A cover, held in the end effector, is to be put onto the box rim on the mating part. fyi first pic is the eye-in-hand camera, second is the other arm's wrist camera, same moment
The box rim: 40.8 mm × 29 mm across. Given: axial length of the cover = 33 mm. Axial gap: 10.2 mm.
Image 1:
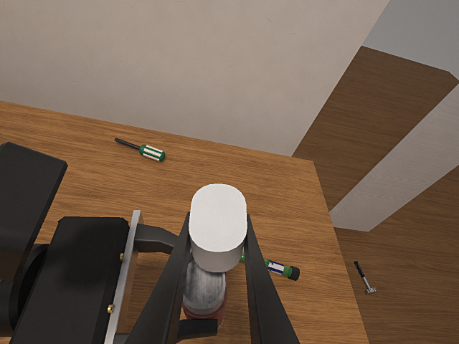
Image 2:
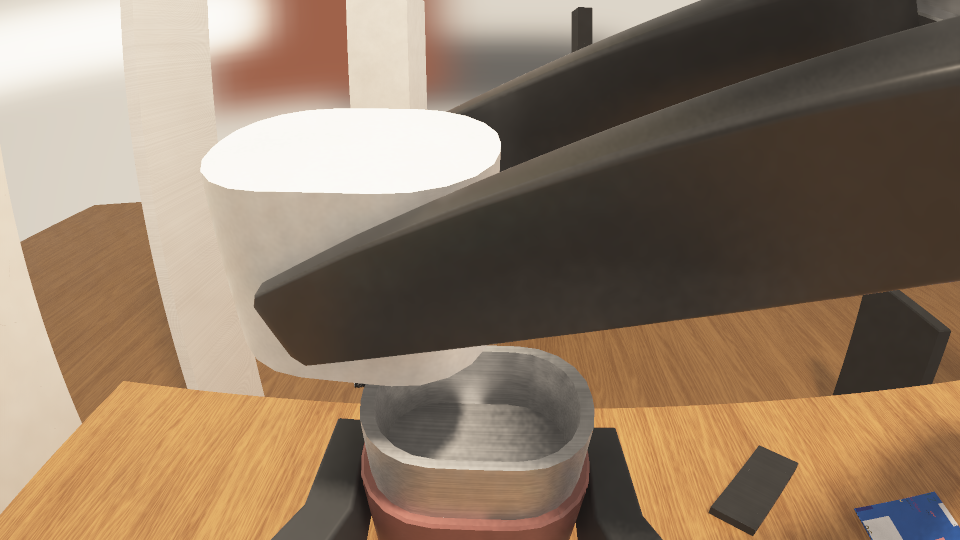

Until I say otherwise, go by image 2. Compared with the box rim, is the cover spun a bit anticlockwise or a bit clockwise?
clockwise

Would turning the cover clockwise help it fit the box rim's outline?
No.

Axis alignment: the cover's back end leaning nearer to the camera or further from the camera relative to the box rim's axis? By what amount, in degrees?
0°

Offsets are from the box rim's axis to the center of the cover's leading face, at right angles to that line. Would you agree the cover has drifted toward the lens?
No

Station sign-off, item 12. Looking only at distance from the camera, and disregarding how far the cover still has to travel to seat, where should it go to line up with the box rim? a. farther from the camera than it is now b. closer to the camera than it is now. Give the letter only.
b

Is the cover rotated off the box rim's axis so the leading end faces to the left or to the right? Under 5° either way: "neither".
neither

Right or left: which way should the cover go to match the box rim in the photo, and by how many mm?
Right, 18.4 mm

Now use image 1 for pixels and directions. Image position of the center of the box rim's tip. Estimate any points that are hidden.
(203, 274)

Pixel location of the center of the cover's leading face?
(217, 239)

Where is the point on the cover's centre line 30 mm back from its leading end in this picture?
(218, 216)

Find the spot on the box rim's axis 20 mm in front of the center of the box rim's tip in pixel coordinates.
(202, 263)

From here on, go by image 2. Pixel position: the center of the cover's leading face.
(366, 317)

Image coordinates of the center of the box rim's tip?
(477, 401)

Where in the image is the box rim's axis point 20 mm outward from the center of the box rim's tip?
(480, 312)

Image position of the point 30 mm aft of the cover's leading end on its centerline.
(349, 158)

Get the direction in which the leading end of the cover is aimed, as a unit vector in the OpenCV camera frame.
[-0.03, 0.82, 0.57]

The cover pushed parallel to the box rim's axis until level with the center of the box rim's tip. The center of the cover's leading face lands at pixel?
(372, 358)

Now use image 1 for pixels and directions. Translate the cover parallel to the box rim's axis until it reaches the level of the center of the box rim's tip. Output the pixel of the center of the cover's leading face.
(217, 245)

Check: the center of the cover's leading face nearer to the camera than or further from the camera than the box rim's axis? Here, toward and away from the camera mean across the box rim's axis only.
further

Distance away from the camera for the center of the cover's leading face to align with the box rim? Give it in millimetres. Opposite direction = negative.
-19.8
